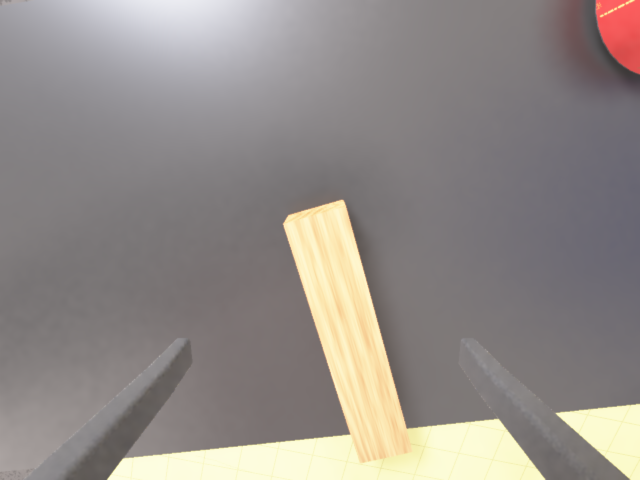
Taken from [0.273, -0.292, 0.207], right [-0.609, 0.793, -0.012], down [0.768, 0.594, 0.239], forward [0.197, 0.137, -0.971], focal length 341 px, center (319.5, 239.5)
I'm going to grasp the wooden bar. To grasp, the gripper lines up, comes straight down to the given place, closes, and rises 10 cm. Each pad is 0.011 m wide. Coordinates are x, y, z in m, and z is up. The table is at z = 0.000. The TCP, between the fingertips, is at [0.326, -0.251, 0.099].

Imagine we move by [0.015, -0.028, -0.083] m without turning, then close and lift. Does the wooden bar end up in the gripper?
No

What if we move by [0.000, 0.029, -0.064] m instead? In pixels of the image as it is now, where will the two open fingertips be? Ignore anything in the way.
[279, 315] and [453, 315]

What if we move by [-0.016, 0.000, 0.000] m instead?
[215, 320] and [490, 319]

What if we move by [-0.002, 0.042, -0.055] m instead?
[300, 334] and [481, 334]

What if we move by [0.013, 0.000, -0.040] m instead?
[208, 323] and [408, 323]
